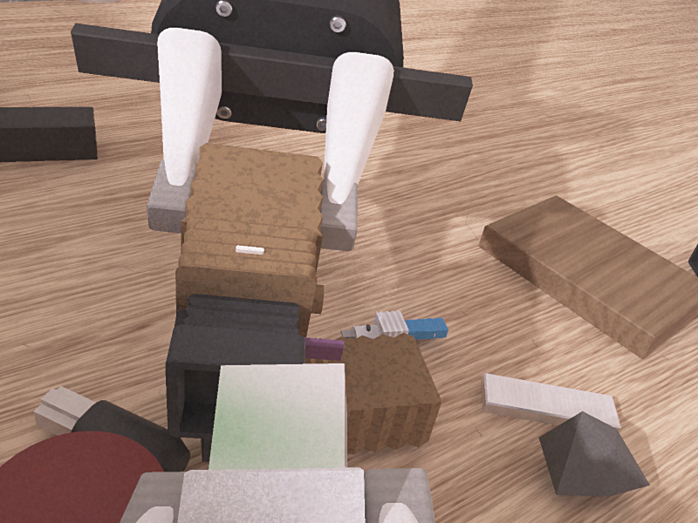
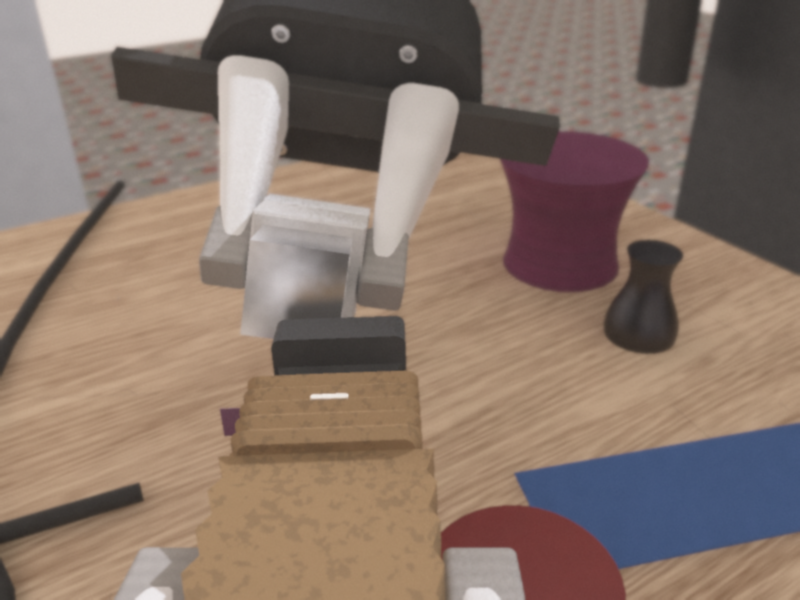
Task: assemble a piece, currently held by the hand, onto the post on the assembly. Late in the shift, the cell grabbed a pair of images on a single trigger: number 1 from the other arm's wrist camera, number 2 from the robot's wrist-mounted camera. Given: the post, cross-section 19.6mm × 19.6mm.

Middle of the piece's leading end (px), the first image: (233,405)
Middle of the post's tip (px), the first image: (288,391)
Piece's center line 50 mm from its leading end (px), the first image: (253,235)
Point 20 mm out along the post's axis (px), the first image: (293,293)
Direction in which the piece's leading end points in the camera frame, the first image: [0.03, 0.68, -0.73]
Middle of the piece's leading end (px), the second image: (344,371)
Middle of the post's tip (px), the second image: (294,294)
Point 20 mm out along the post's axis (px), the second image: (280,324)
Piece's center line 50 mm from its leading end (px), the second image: (326,560)
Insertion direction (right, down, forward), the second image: [-0.02, -0.27, 0.96]
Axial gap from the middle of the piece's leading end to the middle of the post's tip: 3.4 mm
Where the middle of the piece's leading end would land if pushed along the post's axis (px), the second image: (345,365)
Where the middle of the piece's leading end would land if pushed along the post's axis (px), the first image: (231,422)
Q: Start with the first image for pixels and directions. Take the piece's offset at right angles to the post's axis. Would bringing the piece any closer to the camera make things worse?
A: No
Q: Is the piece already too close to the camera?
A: No
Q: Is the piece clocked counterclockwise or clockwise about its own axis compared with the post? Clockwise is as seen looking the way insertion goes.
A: Counterclockwise
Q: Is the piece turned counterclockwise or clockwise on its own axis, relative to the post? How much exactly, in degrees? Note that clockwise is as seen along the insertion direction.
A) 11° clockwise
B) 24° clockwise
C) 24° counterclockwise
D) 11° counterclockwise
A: D
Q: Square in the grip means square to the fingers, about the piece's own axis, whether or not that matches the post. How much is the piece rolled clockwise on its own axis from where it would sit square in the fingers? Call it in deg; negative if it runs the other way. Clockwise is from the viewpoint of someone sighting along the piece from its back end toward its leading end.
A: -1
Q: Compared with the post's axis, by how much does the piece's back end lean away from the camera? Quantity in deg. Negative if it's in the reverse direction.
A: 11
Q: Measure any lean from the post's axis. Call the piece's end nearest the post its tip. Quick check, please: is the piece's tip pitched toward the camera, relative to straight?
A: Yes
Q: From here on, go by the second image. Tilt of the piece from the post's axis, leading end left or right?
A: Left
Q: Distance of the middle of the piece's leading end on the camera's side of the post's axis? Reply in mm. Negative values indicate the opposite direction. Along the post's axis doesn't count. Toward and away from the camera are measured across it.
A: -11.8
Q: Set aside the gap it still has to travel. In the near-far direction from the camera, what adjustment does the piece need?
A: Move it nearer the camera.
